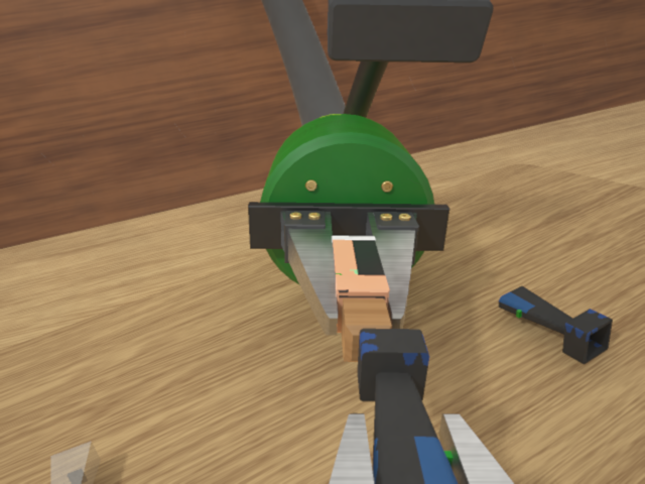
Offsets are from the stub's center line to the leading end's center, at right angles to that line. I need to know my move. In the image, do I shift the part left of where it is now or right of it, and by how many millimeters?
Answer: Left of it, 5.5 mm
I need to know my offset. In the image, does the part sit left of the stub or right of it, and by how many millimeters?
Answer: Right of it, 5.5 mm
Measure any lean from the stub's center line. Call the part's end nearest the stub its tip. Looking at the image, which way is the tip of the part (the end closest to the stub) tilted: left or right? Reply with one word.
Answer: right
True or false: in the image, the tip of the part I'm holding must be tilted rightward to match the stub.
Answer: False
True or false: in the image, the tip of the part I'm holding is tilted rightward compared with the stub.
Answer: True
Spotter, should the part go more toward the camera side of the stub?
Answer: Yes
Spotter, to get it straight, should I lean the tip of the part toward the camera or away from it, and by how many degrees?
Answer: Away from the camera, 2°
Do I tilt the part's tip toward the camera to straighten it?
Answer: No.
